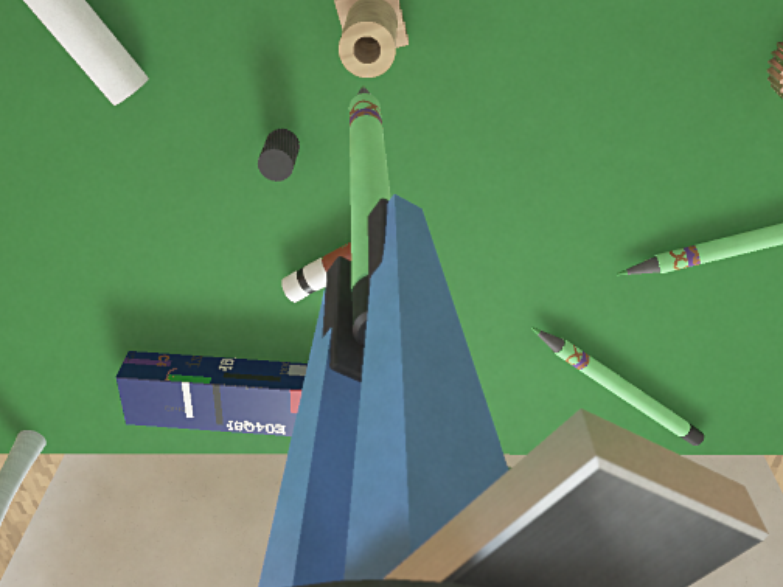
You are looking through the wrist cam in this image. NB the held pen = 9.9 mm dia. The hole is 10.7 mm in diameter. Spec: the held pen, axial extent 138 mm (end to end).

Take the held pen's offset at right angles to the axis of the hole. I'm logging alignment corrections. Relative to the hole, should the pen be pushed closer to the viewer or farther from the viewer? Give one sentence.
It should be pushed closer to the viewer.
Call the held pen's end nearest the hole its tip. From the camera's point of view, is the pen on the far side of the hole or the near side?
The far side
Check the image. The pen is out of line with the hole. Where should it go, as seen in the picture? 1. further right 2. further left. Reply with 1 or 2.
2
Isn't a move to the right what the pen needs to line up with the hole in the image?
No
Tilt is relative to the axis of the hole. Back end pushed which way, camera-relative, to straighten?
Away from the camera.
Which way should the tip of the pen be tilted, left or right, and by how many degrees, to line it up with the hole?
Right, 4 degrees
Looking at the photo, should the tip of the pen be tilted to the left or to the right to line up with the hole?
To the right.
